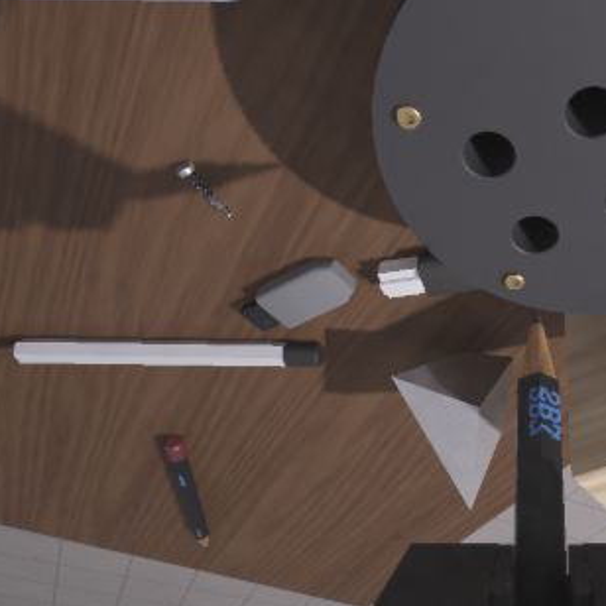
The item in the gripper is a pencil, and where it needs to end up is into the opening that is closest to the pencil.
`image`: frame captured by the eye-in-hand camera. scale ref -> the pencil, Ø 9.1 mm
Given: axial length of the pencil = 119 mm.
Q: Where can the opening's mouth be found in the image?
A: [534, 236]
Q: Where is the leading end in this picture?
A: [536, 309]
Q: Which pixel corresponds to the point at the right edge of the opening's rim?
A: [557, 236]
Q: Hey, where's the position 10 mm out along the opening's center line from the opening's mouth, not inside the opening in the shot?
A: [534, 262]
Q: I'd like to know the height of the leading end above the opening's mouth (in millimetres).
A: 26.7 mm
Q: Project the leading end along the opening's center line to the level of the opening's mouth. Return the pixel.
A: [536, 233]
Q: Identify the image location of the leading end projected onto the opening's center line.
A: [534, 312]
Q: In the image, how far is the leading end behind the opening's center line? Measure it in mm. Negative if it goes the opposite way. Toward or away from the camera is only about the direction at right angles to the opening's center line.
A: -0.7
